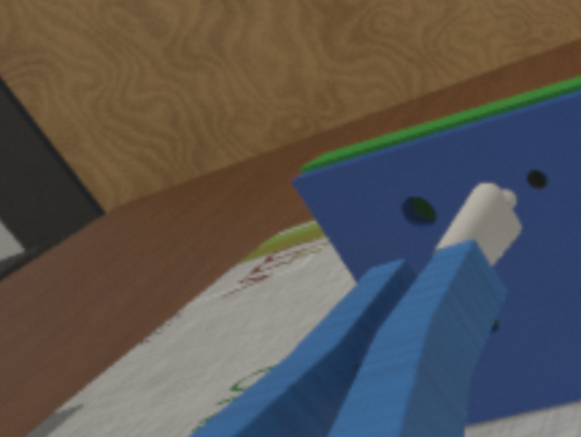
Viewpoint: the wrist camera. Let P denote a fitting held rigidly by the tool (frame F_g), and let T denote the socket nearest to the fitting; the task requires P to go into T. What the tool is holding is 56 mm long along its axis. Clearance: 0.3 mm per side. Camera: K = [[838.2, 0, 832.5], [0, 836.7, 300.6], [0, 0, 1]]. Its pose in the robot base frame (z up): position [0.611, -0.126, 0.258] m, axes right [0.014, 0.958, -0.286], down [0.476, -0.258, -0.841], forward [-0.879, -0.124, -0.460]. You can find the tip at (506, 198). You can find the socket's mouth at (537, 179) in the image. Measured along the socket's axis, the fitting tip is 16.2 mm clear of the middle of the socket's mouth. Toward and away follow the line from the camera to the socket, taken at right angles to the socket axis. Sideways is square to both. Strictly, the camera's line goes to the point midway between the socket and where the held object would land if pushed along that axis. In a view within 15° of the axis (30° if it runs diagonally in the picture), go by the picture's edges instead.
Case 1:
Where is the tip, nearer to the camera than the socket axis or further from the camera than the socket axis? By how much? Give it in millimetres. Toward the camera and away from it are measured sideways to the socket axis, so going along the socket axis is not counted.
nearer, 1.9 mm
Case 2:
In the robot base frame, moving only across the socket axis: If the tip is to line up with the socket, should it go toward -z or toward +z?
-z
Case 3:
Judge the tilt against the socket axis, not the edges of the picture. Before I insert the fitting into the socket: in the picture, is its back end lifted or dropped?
Dropped
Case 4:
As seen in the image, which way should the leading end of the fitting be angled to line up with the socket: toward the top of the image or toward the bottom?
bottom
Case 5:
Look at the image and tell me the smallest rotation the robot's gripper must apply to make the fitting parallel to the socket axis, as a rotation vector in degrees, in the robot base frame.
[0, -4, -3]
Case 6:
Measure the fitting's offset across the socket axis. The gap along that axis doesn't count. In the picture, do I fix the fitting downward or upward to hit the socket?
Fix it downward in the picture.
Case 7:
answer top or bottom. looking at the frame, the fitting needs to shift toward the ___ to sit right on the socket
bottom
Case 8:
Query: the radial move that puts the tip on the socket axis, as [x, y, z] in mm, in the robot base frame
[-0.1, -1.1, -2.2]
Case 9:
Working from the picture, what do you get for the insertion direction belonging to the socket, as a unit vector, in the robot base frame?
[-1.00, 0.08, 0.00]
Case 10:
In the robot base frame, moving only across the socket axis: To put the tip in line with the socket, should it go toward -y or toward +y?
-y
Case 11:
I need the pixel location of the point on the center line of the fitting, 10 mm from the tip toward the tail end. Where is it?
(489, 222)
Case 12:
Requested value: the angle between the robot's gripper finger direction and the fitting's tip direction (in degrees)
0.9 degrees
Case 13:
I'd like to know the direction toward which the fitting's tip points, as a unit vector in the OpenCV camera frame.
[-0.01, -0.54, 0.84]
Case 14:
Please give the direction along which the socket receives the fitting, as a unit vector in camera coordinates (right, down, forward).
[0.06, -0.49, 0.87]
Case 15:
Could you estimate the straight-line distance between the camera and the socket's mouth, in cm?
19.0 cm
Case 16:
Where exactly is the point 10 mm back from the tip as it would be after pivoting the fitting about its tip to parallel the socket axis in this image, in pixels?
(485, 219)
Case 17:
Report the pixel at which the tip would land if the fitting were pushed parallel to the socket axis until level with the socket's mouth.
(537, 168)
